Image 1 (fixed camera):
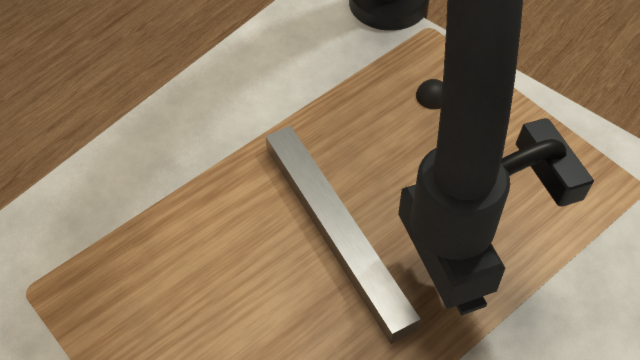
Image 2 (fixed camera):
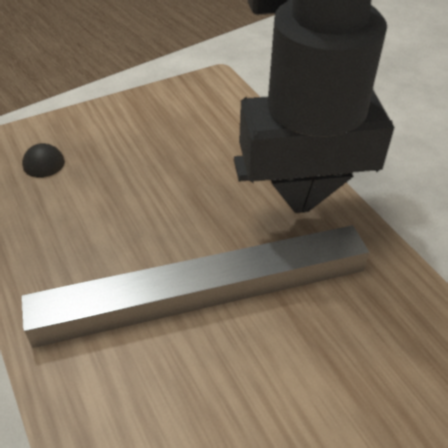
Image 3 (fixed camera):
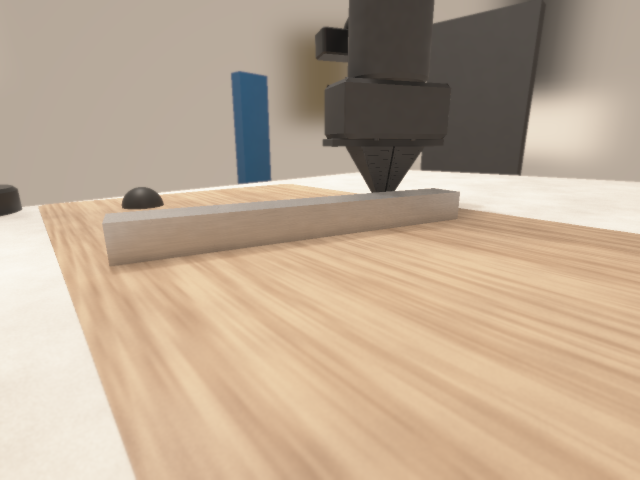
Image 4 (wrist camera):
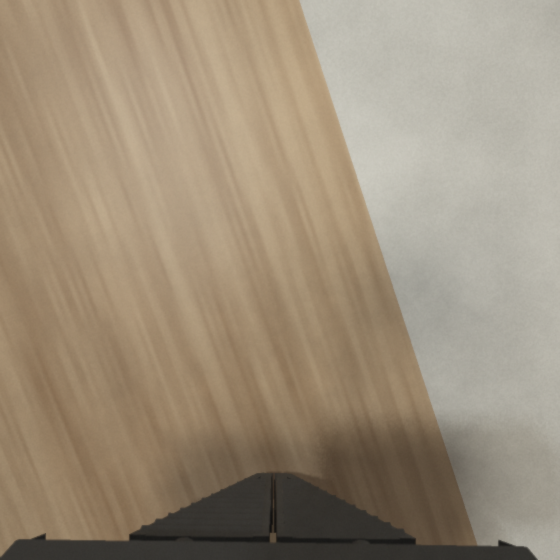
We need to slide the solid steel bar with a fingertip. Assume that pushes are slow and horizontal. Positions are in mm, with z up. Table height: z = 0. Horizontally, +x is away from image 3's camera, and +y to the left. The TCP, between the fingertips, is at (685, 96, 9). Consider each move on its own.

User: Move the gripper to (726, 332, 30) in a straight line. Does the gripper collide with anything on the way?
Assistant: No

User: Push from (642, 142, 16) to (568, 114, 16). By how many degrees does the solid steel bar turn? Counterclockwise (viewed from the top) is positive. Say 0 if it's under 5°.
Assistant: -31

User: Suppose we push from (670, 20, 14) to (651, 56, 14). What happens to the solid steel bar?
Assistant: It slides along with almost no turn.

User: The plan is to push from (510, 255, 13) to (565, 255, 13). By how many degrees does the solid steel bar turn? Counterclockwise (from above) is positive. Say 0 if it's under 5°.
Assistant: -13

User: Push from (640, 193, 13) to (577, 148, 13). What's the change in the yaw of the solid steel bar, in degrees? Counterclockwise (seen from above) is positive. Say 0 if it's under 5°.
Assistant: 16

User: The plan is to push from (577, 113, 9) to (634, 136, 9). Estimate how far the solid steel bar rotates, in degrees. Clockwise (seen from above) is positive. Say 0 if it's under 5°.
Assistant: -21

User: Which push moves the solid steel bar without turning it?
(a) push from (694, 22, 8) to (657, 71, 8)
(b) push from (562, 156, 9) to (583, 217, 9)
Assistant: (a)

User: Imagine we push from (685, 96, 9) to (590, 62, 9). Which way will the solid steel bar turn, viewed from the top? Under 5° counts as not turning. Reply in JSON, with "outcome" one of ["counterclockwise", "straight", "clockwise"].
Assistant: {"outcome": "clockwise"}

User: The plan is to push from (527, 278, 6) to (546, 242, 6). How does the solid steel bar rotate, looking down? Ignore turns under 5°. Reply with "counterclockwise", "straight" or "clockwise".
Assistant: straight
